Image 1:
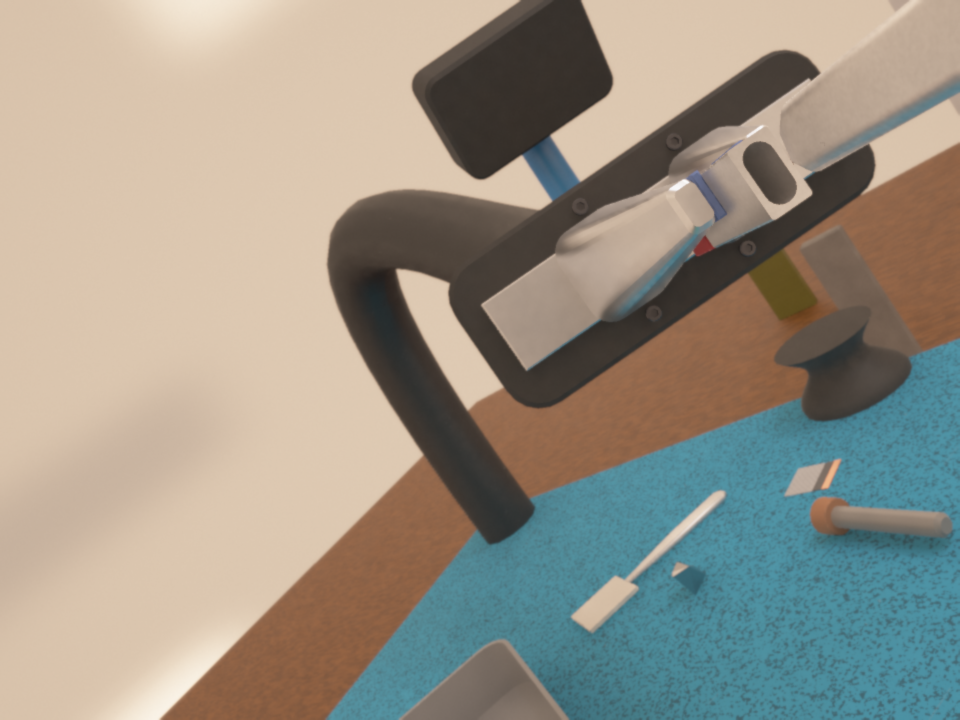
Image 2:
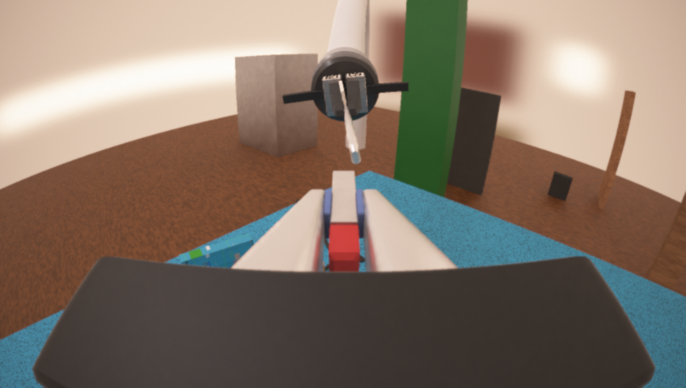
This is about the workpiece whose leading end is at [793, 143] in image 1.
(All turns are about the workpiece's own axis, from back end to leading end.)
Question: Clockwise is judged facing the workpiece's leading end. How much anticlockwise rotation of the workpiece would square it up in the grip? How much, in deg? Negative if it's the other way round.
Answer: -5

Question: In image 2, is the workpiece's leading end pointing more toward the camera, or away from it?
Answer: Toward

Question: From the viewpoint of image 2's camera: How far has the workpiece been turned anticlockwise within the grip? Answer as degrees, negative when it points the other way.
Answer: +5

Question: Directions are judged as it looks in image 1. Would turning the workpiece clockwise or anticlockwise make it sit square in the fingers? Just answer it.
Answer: Anticlockwise
